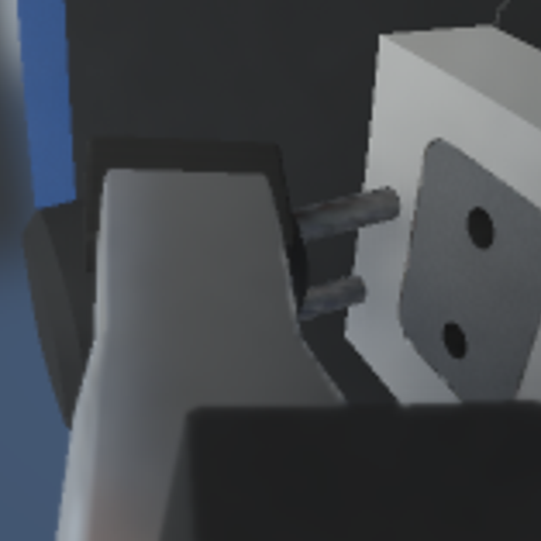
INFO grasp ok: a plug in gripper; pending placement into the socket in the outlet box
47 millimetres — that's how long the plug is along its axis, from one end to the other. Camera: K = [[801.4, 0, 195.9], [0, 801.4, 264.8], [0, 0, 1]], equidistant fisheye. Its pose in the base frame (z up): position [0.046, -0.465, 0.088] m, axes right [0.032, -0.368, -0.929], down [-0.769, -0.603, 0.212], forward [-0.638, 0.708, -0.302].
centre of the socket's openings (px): (467, 287)
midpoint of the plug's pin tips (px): (376, 247)
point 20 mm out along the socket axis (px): (343, 322)
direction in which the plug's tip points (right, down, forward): [0.93, -0.24, 0.27]
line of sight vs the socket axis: 54°
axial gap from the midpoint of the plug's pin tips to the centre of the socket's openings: 9 mm
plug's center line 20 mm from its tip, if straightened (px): (247, 279)
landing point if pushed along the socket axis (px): (425, 235)
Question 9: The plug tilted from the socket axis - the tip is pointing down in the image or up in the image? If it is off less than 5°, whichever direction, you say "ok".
ok
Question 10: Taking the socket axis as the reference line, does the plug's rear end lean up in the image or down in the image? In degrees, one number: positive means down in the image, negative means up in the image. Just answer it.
1
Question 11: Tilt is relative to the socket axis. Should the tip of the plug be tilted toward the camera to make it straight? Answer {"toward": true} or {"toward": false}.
{"toward": false}
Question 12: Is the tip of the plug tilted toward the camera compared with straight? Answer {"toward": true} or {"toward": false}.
{"toward": true}
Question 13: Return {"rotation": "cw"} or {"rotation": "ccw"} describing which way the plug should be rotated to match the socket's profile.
{"rotation": "ccw"}
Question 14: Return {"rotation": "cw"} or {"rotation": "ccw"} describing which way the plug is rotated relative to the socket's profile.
{"rotation": "cw"}
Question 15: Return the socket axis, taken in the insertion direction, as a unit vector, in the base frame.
[0.00, 0.00, -1.00]
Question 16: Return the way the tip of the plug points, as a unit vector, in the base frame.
[0.04, -0.01, -1.00]
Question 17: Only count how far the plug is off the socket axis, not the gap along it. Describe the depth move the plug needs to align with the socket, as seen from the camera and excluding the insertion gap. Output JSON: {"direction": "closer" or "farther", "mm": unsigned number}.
{"direction": "closer", "mm": 7}
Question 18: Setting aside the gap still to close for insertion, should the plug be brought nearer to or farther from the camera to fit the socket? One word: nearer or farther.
nearer
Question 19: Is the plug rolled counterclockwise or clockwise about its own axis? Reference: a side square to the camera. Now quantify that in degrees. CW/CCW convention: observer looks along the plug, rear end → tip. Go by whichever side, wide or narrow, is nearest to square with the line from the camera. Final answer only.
33° counterclockwise
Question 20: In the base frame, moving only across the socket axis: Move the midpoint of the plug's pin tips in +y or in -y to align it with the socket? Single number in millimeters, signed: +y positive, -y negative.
-11
